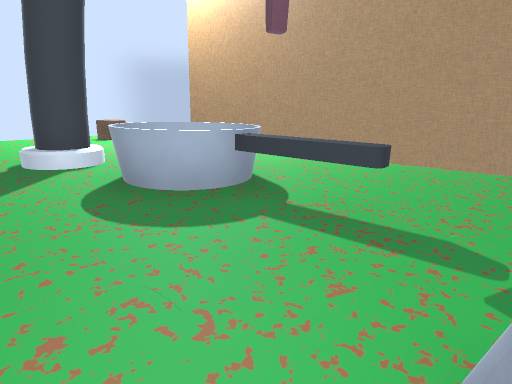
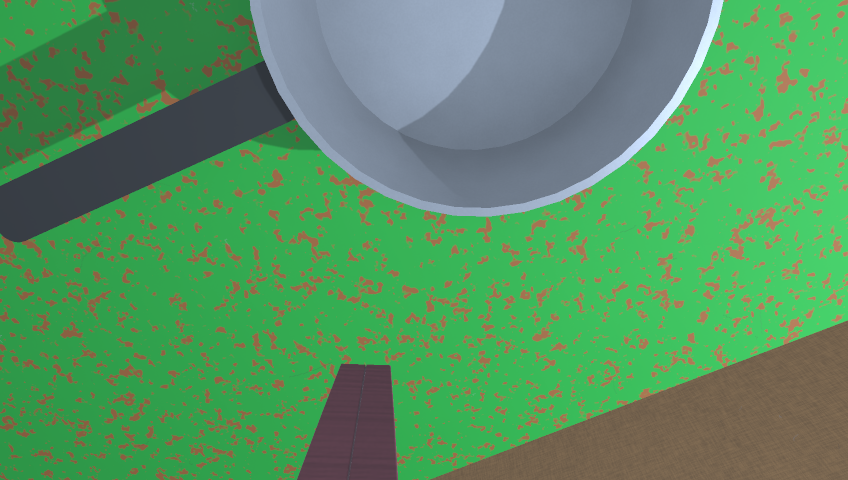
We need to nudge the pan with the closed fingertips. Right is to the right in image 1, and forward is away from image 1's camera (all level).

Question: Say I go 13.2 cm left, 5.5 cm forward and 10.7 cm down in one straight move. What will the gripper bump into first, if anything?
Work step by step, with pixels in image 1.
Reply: Path of the gripper's tip: (276, 33) to (165, 133)
Height above the table: 14.5 cm to 3.8 cm
After 16.2 cm, a finger hits the pan at (179, 124).
Answer: The pan
